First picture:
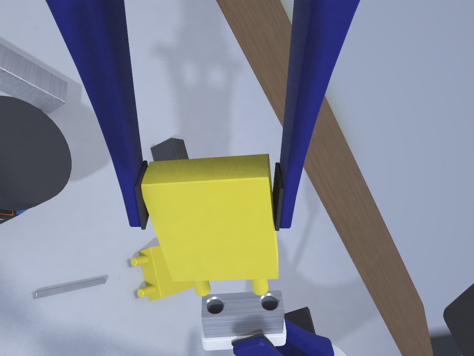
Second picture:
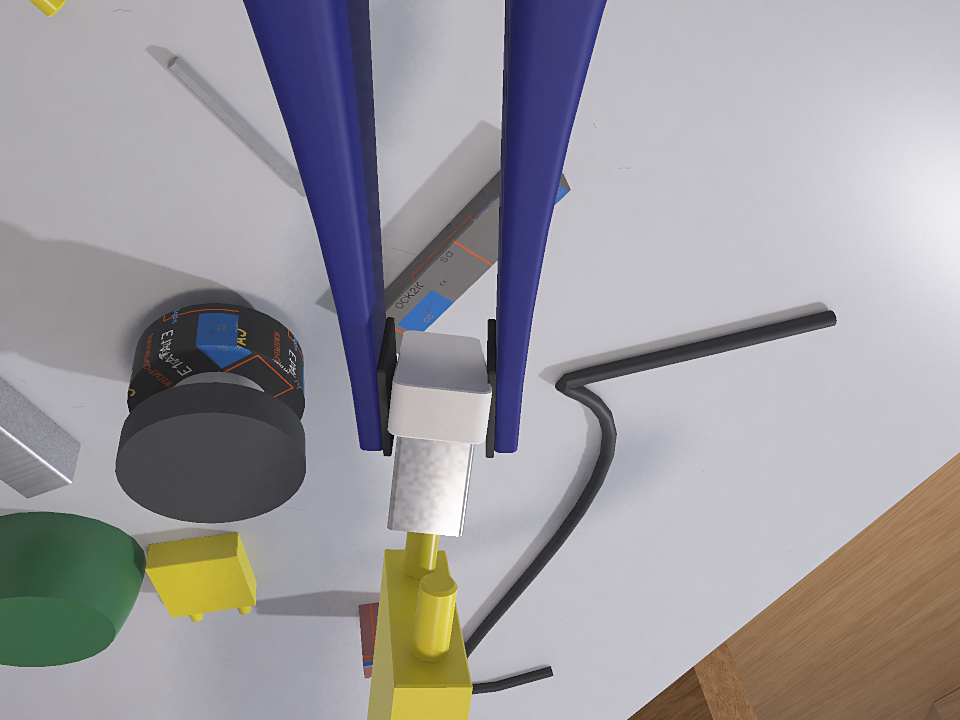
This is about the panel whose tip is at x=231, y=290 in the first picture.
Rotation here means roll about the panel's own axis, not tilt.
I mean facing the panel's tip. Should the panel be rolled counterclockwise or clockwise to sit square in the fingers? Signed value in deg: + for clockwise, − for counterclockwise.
4.5

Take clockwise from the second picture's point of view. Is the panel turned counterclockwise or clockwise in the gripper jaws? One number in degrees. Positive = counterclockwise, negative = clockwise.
4.5

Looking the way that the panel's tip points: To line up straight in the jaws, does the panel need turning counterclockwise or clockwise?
counterclockwise

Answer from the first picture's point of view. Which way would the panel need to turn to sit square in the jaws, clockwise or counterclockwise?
counterclockwise
